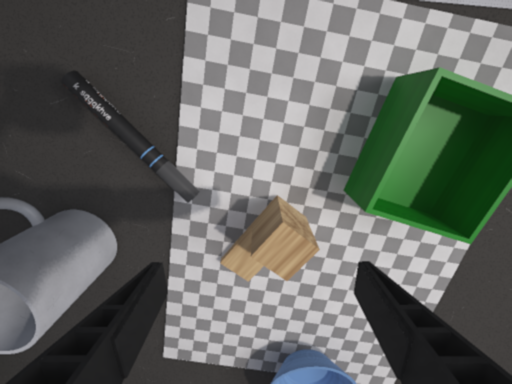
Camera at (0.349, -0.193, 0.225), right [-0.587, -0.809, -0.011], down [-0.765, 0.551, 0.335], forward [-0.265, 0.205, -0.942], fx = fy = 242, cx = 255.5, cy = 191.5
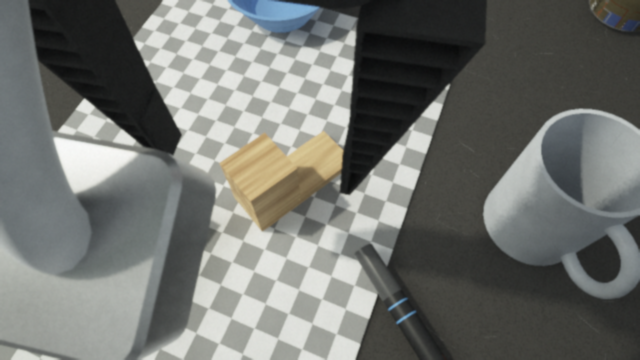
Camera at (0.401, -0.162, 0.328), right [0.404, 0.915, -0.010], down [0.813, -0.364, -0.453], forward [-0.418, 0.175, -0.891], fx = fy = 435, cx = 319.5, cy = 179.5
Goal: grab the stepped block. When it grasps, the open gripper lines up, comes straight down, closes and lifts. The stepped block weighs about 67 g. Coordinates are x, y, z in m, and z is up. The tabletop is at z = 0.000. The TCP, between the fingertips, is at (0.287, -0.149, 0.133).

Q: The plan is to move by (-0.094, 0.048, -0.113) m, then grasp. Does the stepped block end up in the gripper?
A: No

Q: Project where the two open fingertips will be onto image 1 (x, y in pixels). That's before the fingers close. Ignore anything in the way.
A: (233, 287) and (317, 287)

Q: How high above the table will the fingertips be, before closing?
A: 0.020 m
